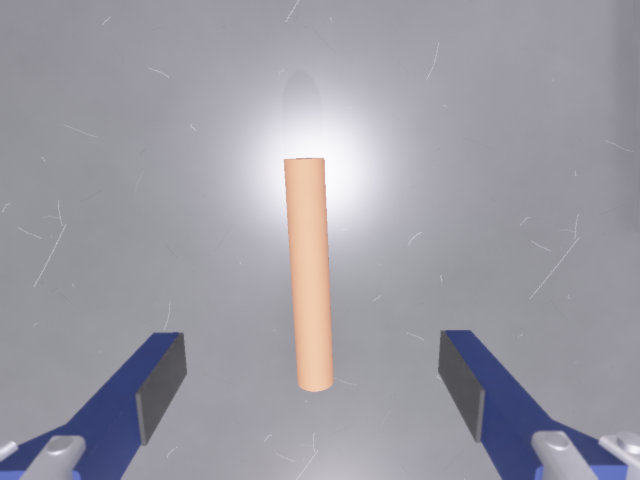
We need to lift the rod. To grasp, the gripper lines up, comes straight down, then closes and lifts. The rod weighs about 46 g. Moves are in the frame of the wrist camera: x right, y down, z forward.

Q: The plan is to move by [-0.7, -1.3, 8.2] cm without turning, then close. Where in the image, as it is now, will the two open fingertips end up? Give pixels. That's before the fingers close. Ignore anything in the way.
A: [222, 286] and [382, 285]

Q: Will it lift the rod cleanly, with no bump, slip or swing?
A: No.
